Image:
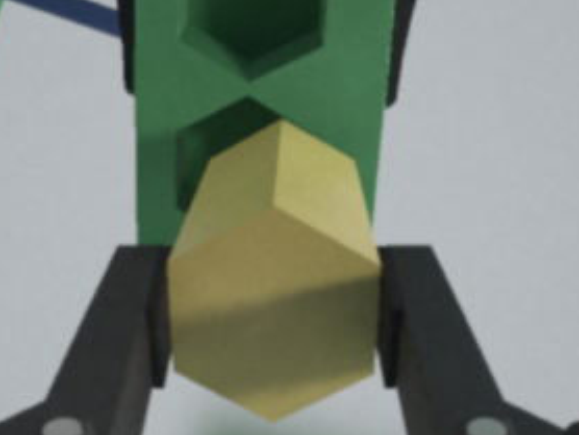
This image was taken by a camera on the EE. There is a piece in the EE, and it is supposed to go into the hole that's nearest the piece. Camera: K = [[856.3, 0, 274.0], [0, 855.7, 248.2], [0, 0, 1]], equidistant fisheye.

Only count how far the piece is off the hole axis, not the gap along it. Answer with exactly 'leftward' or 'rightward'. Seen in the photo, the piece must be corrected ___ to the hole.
leftward
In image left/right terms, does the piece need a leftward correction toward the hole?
Yes
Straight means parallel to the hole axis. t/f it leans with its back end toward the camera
true
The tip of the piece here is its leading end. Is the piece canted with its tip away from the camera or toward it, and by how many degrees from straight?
Tip away from the camera, 5°
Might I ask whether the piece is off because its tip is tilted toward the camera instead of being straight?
No
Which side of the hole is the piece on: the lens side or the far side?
the far side
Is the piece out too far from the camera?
Yes
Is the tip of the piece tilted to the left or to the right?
The tip is tilted to the right.
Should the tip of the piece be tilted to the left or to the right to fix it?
The tip should be tilted to the left.
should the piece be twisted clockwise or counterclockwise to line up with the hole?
clockwise
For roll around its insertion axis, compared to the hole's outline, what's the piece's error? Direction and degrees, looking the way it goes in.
Counterclockwise 3°
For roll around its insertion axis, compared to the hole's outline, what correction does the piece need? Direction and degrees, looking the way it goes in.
Clockwise 3°
